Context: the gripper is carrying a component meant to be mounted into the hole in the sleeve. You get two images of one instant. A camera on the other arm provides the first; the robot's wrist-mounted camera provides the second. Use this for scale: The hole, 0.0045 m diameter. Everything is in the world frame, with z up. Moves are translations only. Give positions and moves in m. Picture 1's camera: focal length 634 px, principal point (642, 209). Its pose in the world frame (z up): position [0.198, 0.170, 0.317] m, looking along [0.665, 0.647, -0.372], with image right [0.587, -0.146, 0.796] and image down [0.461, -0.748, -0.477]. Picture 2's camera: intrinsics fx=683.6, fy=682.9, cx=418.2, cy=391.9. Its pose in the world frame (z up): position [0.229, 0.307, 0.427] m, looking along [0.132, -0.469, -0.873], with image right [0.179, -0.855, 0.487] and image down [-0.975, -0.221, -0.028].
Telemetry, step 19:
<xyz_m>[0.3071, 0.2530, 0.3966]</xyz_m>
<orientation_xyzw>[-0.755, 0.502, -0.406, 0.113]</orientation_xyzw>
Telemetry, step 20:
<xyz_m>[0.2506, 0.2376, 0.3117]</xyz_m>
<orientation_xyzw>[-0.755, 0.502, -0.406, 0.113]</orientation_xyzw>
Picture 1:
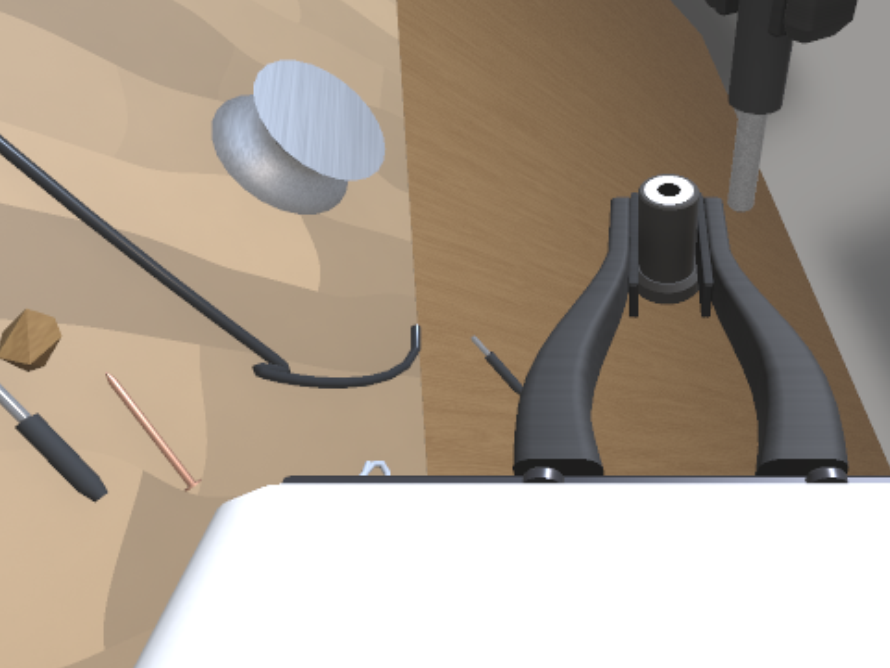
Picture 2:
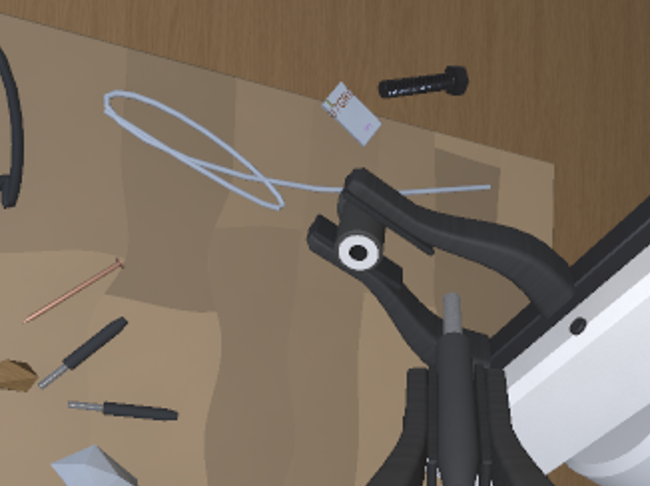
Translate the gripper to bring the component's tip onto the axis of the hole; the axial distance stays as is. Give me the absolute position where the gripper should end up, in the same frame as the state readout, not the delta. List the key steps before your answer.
Now at [0.2506, 0.2376, 0.3117]
Move by [-0.0007, 0.0213, -0.0082]
x: 0.2506 - 0.0007 = 0.2499
y: 0.2376 + 0.0213 = 0.2589
z: 0.3117 - 0.0082 = 0.3035
Answer: [0.2499, 0.2589, 0.3035]
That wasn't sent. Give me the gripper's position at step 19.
[0.3071, 0.2530, 0.3966]
